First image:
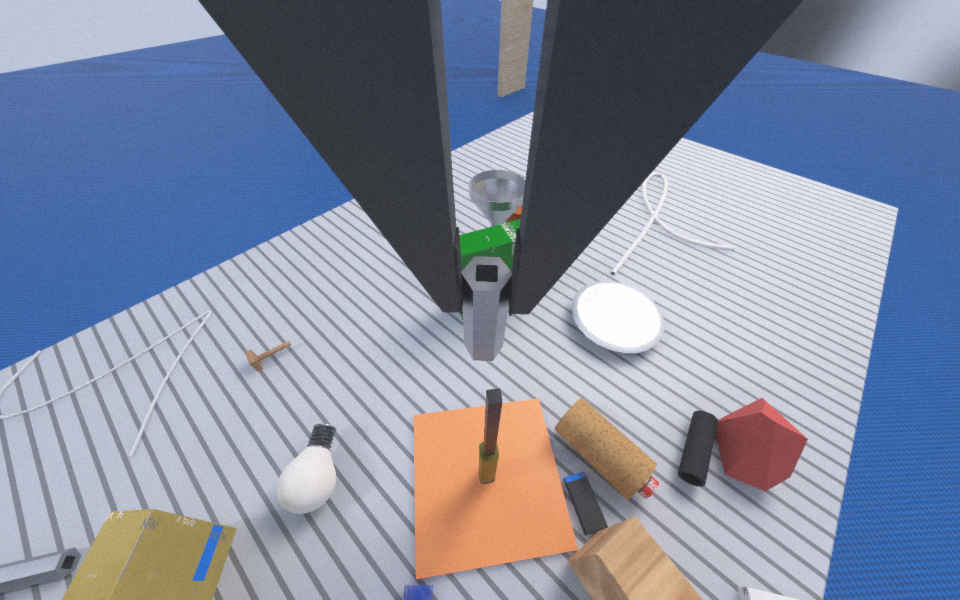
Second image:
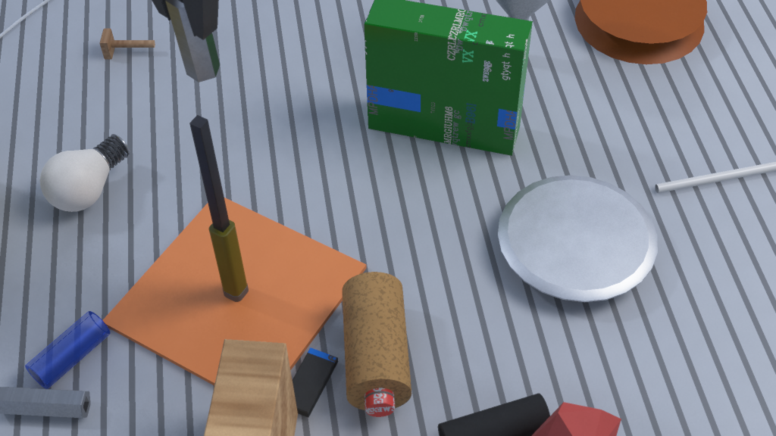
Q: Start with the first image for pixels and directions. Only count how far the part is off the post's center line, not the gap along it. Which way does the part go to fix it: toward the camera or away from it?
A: Toward the camera, 12.0 mm.
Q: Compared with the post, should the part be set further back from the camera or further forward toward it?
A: Further forward
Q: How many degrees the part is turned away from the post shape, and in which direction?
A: 10° clockwise
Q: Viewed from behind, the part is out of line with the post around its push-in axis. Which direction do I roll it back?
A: Counterclockwise
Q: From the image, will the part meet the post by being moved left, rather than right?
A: No
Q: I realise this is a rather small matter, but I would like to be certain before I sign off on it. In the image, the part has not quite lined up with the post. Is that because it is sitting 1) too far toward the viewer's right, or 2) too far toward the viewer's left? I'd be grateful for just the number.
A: 2
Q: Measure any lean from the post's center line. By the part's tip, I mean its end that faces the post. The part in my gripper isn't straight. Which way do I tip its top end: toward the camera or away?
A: Away from the camera.
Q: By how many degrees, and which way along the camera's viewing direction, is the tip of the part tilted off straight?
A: 3° away from the camera
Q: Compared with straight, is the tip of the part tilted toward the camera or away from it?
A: The tip is tilted 3° away from the camera.
